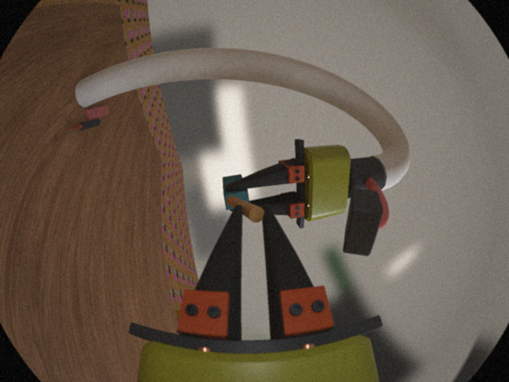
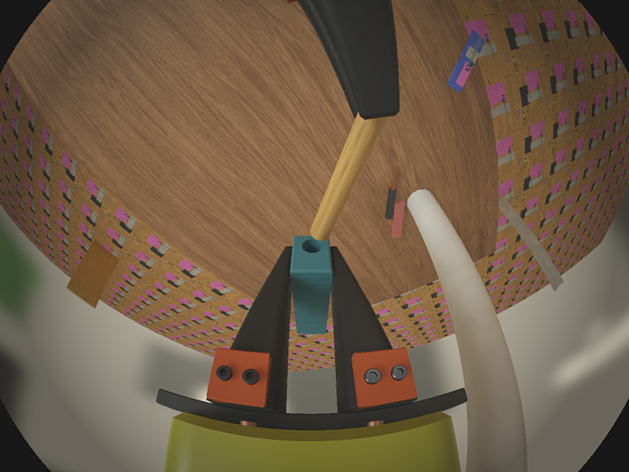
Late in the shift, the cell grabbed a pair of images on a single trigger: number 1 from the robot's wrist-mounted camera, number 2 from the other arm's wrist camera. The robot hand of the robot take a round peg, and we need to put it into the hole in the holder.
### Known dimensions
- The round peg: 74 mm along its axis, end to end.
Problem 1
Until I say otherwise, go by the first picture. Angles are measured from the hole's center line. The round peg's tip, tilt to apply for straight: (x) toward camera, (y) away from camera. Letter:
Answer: x
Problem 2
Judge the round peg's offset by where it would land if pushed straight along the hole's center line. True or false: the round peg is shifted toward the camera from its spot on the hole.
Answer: True
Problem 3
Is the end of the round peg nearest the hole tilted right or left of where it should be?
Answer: left
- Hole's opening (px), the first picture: (233, 200)
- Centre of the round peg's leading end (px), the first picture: (231, 200)
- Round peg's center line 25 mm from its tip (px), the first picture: (237, 203)
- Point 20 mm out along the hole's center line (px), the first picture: (234, 209)
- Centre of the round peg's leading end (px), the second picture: (319, 232)
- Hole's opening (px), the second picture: (312, 245)
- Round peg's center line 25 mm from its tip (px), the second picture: (337, 194)
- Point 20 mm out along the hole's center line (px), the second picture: (312, 211)
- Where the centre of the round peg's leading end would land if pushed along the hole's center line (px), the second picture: (319, 243)
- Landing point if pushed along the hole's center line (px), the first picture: (230, 197)
